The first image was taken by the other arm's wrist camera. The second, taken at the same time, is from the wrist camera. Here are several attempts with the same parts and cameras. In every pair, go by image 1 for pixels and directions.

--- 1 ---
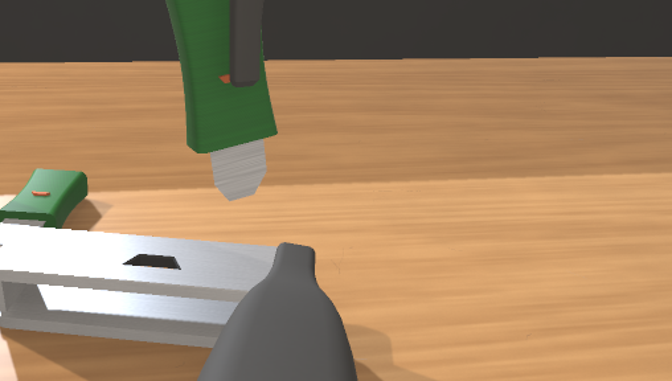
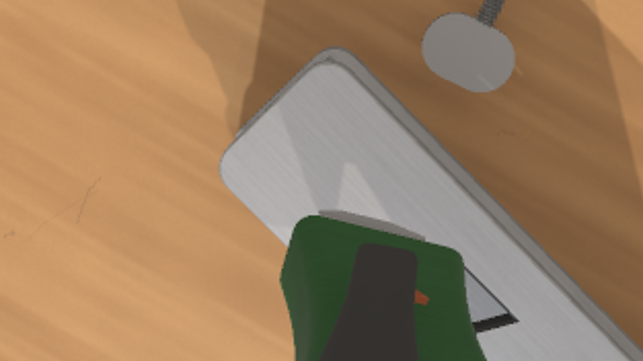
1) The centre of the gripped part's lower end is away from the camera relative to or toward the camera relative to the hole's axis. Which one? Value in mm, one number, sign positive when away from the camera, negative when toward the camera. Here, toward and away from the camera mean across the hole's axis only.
-8
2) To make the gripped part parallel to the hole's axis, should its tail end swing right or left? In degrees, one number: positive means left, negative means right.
-8
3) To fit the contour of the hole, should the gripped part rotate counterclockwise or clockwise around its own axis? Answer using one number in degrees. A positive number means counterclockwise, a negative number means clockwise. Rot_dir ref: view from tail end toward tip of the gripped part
-30
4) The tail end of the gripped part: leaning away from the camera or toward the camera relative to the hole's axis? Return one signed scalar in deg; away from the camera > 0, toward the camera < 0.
1
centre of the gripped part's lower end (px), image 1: [239, 196]
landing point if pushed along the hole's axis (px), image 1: [237, 271]
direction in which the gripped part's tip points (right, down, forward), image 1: [0.12, 0.86, 0.49]

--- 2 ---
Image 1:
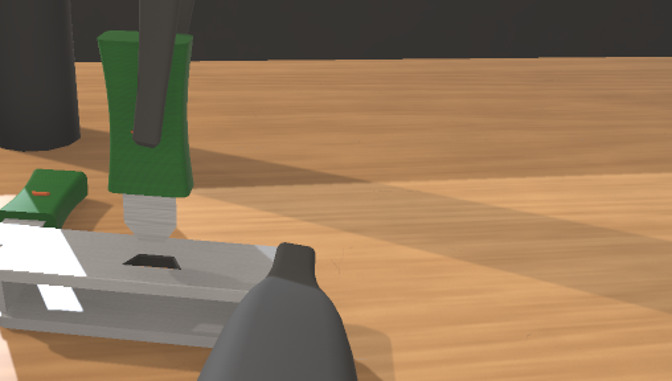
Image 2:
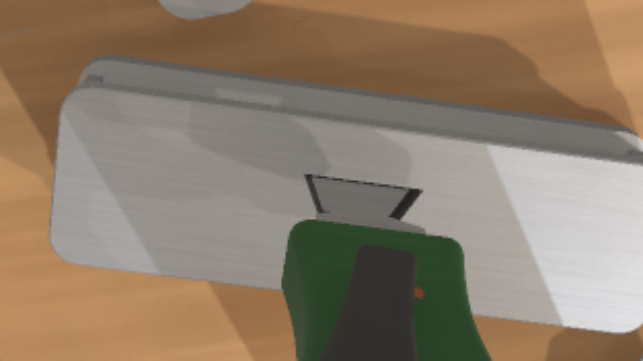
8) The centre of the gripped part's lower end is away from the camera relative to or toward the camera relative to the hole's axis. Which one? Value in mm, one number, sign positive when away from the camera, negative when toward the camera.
0
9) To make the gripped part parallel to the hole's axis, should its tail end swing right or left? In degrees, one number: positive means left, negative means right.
0
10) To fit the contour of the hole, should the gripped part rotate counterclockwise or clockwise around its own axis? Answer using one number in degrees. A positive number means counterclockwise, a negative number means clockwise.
0
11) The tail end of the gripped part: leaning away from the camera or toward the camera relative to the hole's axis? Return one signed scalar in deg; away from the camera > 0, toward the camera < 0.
0
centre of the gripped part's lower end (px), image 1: [153, 239]
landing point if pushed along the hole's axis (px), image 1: [154, 261]
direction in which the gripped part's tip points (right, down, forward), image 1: [-0.02, 0.87, 0.50]

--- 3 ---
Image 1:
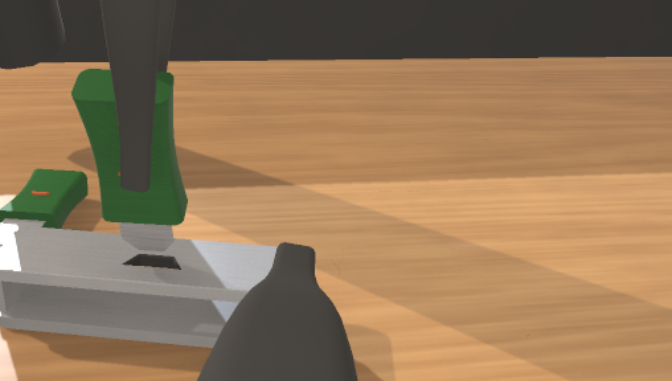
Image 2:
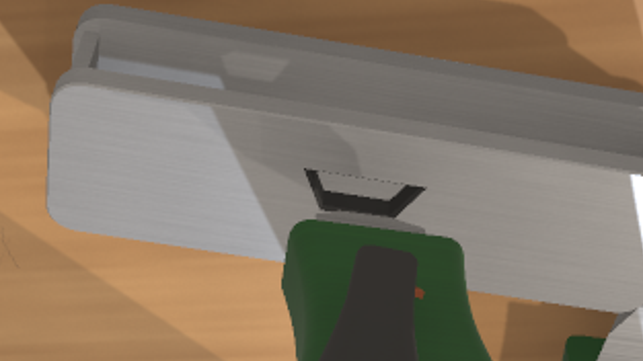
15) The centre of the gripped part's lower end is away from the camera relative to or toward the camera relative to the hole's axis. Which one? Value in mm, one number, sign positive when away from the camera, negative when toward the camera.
2
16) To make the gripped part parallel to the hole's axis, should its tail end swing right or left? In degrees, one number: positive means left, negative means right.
-5
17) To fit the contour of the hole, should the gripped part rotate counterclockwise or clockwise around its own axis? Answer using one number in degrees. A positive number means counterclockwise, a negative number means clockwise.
-1
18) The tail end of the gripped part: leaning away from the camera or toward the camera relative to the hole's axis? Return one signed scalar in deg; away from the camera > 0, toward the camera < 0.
-20
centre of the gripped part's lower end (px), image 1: [152, 247]
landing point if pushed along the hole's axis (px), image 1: [152, 258]
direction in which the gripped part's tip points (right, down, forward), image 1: [0.03, 0.63, 0.77]
